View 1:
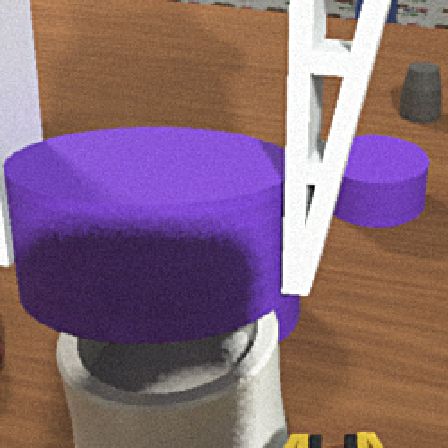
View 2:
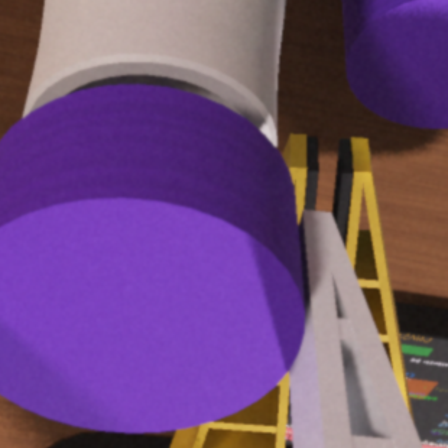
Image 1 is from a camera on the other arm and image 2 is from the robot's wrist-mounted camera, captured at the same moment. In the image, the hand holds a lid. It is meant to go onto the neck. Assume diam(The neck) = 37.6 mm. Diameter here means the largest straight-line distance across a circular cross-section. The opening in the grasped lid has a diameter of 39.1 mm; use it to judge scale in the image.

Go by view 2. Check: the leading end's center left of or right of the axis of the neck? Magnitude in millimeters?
left, 0.2 mm
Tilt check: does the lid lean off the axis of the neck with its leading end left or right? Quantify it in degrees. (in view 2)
left, 1°
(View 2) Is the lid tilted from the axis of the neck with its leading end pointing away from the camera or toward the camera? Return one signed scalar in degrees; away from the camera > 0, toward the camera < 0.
12
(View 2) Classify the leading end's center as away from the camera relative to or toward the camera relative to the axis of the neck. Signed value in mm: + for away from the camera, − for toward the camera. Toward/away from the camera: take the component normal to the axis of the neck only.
0.0
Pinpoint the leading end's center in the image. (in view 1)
(161, 279)
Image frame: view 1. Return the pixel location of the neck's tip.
(169, 329)
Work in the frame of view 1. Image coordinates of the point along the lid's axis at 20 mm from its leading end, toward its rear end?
(156, 162)
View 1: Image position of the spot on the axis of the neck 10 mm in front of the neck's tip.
(163, 283)
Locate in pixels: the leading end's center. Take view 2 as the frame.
(140, 205)
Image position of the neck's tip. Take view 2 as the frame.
(149, 143)
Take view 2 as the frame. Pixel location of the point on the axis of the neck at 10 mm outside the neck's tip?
(142, 200)
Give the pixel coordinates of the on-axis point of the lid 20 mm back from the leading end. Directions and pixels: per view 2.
(127, 323)
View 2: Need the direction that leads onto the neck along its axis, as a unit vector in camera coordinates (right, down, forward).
[0.03, -0.71, 0.71]
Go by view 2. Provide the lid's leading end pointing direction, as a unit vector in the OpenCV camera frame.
[0.00, -0.55, 0.83]
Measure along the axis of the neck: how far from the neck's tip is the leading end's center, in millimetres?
10.9 mm
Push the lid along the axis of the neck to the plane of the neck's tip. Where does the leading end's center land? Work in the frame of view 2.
(148, 143)
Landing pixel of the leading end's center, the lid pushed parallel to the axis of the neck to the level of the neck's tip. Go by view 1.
(168, 329)
